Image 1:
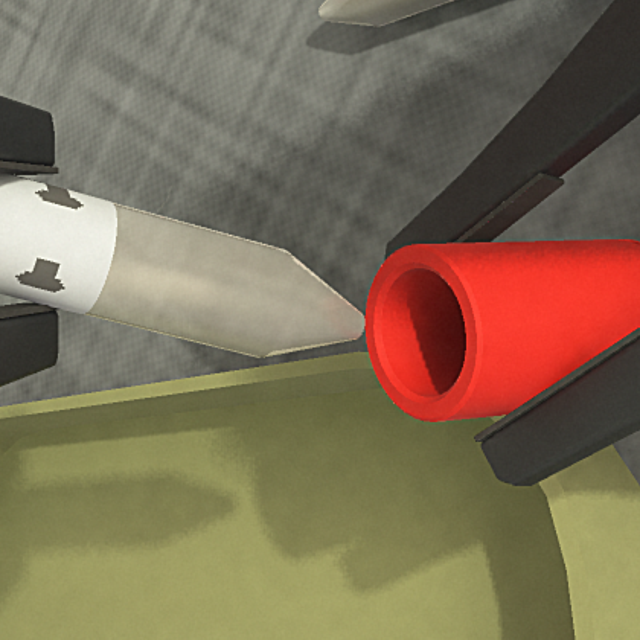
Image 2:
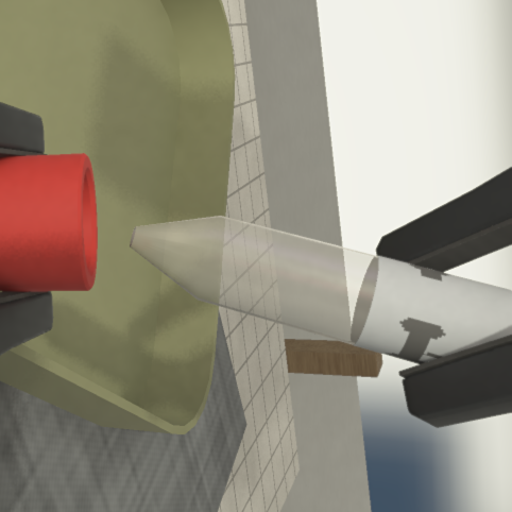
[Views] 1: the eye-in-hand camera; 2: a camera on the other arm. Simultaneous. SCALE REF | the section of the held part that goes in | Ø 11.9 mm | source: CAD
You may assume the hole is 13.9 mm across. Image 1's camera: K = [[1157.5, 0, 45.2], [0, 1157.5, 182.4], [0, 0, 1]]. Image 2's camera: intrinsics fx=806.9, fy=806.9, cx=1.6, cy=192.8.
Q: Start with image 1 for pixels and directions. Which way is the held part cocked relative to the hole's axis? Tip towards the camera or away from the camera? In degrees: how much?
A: Towards, 5°
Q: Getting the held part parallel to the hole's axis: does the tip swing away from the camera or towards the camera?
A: Away
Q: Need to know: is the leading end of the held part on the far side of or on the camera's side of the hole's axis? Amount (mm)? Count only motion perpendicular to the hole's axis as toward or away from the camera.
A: Far side, 3 mm
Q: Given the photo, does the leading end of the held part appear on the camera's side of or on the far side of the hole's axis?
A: Far side
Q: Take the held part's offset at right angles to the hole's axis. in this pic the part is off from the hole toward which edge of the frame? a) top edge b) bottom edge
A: a
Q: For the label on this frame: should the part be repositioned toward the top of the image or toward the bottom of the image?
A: Bottom
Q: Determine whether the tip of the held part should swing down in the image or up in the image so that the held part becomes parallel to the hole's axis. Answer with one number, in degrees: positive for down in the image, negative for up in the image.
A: -16
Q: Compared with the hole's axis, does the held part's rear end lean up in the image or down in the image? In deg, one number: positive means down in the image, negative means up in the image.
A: -16
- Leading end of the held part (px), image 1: [357, 326]
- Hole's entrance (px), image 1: [417, 332]
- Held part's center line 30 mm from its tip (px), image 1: [101, 259]
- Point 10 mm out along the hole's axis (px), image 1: [339, 337]
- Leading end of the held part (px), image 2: [132, 236]
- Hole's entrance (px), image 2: [89, 221]
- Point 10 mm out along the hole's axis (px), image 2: [163, 219]
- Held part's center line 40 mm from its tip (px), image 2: [442, 321]
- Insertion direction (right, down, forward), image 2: [-0.97, 0.04, 0.23]
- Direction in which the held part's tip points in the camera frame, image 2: [-0.93, -0.25, 0.29]
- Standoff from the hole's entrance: 6 mm
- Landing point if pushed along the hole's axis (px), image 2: [91, 237]
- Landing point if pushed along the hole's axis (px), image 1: [400, 323]
